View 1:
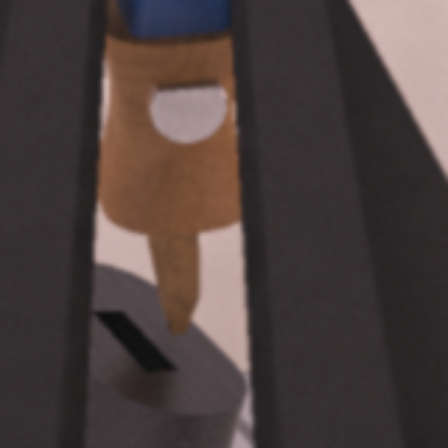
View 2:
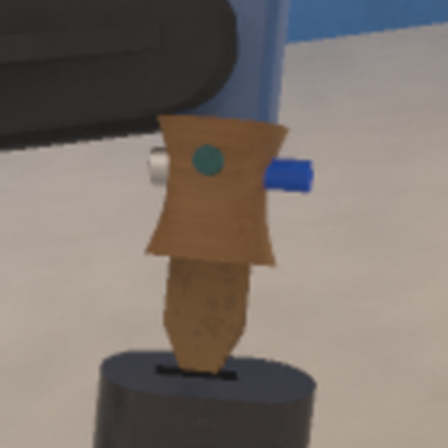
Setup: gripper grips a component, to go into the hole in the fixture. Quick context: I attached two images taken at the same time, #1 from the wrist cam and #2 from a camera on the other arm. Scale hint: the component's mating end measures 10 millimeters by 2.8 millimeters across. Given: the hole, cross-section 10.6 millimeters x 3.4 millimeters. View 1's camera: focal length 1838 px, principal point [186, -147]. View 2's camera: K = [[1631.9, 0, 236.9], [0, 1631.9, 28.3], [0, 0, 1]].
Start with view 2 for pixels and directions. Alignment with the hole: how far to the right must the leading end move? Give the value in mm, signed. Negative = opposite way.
-0.4
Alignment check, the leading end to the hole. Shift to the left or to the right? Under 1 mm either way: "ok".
ok
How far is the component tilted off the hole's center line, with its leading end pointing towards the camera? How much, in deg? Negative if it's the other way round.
17
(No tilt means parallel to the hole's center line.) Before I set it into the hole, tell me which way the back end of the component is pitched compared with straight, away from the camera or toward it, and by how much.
Away from the camera by 17°
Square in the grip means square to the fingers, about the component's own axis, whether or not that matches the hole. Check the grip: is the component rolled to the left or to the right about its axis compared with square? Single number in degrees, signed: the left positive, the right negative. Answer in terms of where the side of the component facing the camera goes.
-11
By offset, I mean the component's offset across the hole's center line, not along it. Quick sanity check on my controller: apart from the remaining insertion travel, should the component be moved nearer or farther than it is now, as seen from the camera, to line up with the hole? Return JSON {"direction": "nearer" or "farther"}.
{"direction": "farther"}
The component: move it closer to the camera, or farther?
Farther
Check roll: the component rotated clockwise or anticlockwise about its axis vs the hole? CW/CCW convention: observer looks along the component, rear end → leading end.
clockwise
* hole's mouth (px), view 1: [133, 340]
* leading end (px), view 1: [173, 319]
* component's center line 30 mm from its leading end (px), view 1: [169, 15]
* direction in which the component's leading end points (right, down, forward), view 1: [0.01, 0.95, 0.33]
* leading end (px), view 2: [199, 370]
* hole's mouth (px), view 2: [196, 372]
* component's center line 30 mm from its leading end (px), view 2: [223, 130]
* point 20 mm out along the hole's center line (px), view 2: [211, 221]
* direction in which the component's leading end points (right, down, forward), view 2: [-0.10, 0.99, -0.14]
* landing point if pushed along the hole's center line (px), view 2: [198, 384]
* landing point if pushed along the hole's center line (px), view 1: [168, 338]
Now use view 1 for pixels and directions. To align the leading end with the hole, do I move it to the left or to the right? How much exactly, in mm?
left, 3.0 mm
